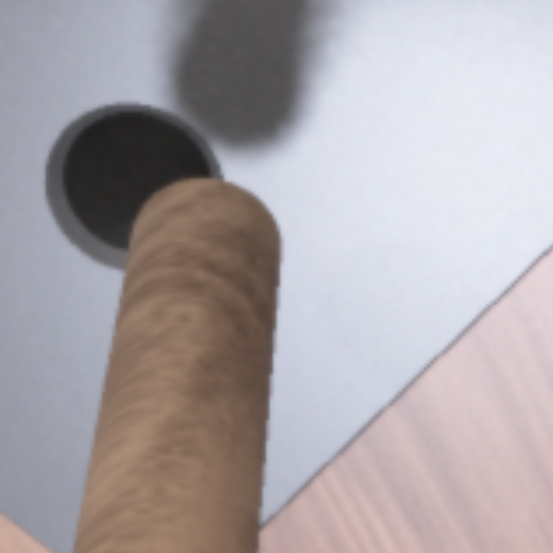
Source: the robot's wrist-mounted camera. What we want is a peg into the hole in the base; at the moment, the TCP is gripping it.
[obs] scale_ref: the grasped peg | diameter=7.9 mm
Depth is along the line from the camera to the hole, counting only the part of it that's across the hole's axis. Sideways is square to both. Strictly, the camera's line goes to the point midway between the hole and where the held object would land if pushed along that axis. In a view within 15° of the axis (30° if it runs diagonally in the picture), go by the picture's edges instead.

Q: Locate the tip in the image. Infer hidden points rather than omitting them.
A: (206, 247)
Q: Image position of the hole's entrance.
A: (135, 190)
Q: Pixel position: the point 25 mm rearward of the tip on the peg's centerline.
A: (171, 510)
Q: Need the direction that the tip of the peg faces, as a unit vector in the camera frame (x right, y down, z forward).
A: [0.03, -0.60, 0.80]
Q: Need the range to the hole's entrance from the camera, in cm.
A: 14.1 cm
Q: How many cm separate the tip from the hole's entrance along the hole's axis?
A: 1.1 cm
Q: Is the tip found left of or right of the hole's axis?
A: right
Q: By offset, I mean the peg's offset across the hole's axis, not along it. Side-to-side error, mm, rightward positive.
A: 5 mm
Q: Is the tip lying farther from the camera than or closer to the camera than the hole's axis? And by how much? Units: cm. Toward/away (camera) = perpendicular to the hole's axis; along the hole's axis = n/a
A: closer, 0.4 cm
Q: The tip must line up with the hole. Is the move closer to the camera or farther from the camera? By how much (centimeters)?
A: farther, 0.4 cm
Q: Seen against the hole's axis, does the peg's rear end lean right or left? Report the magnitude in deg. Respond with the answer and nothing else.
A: right, 5°
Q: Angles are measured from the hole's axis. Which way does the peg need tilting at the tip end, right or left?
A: Right
